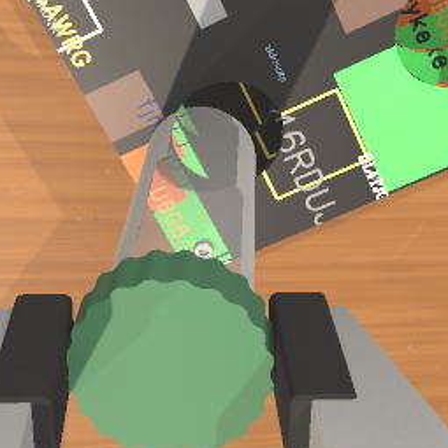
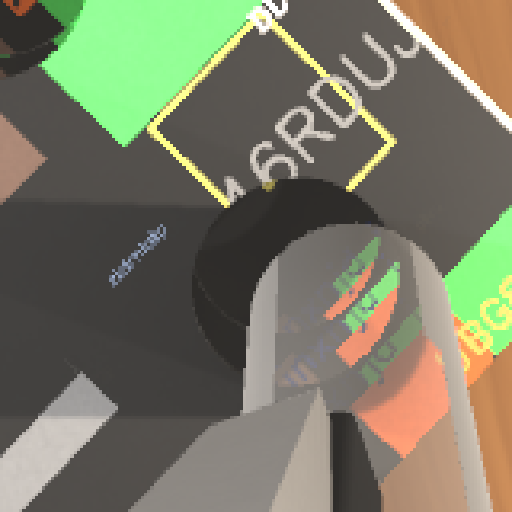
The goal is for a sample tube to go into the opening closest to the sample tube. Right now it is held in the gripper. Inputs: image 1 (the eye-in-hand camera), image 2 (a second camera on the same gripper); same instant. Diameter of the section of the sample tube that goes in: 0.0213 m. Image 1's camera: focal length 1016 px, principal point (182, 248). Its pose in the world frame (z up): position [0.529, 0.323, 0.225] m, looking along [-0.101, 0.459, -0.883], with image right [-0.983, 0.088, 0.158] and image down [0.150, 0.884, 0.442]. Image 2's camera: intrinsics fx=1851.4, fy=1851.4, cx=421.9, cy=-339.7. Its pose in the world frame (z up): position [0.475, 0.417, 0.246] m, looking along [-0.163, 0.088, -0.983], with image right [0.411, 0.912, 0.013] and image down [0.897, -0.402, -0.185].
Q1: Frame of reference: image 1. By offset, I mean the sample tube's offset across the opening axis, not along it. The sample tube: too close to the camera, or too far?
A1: Too far
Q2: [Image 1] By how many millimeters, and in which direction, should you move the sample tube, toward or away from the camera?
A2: 4 mm toward the camera
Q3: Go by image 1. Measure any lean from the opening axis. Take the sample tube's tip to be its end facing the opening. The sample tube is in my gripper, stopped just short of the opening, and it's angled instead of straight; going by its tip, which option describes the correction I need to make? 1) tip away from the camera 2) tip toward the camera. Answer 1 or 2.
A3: 2
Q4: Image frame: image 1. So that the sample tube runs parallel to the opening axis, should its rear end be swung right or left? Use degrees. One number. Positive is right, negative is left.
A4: 4
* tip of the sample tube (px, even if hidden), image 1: (201, 156)
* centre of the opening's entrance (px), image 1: (227, 134)
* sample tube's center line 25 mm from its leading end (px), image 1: (194, 205)
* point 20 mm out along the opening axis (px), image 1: (233, 180)
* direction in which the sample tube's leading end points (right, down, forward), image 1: [0.07, -0.42, 0.90]
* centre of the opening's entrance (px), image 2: (296, 283)
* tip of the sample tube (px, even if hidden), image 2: (350, 319)
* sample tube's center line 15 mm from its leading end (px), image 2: (354, 379)
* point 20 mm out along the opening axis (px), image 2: (309, 338)
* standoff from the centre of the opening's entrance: 1 mm
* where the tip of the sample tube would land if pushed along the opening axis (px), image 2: (349, 315)
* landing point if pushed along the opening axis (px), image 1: (201, 153)
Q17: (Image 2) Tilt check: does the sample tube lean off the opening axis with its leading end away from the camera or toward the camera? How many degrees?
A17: toward, 5°
